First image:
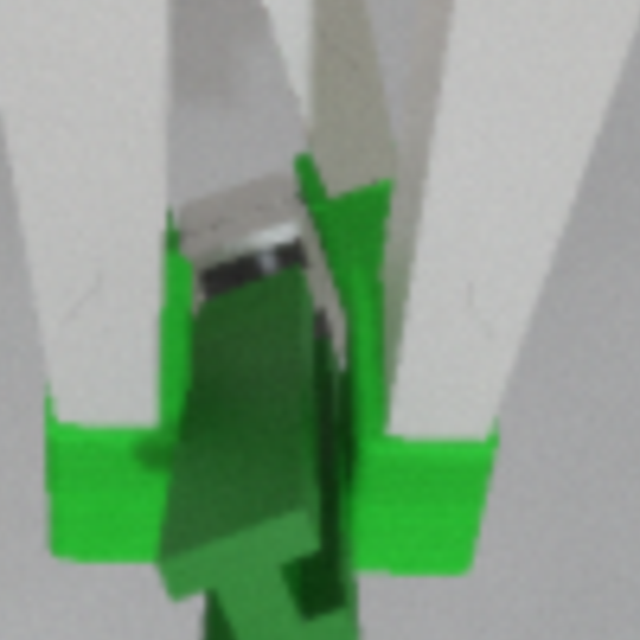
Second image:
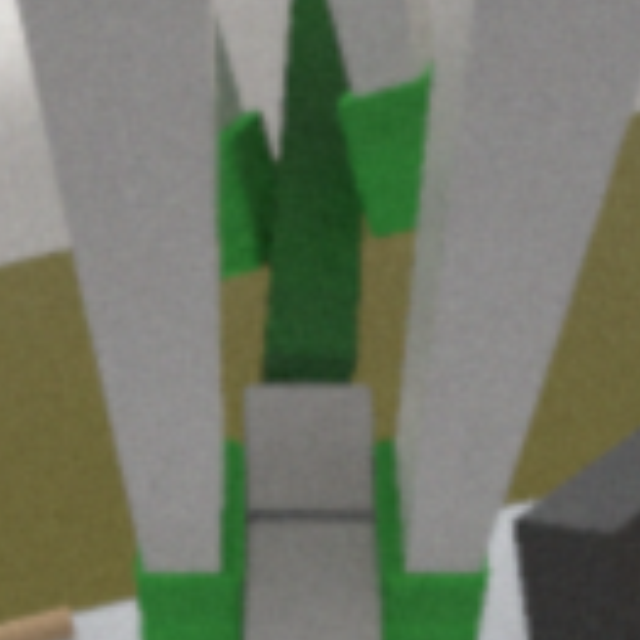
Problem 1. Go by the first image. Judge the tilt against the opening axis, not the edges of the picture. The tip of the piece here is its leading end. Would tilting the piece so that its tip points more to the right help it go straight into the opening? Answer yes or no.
no
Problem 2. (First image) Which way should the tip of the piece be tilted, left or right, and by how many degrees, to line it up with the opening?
Left, 2 degrees
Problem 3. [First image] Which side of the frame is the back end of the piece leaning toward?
Left
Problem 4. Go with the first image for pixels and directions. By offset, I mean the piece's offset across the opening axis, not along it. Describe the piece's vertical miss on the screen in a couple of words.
Too far down
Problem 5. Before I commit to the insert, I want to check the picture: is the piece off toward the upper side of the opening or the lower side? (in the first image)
It's off toward the lower side in the picture.
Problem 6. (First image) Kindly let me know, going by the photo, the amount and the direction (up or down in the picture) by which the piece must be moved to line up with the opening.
Up, 1 mm
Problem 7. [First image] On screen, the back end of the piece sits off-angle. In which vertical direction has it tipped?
Down
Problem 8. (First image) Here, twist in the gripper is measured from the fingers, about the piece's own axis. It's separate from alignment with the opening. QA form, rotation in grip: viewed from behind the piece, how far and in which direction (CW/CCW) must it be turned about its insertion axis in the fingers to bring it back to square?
25° CW
